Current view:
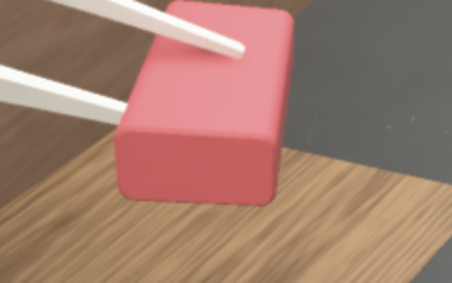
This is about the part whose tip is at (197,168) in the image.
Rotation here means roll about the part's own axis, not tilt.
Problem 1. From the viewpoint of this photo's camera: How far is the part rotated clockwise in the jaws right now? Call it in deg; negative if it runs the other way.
-14.9
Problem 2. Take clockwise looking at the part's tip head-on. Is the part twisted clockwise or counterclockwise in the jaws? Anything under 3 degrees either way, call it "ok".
Counterclockwise
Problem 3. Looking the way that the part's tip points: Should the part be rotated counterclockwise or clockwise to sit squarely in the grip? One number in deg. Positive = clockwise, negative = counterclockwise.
-14.9
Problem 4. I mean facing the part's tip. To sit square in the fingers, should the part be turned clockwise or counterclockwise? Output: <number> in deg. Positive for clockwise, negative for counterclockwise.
14.9
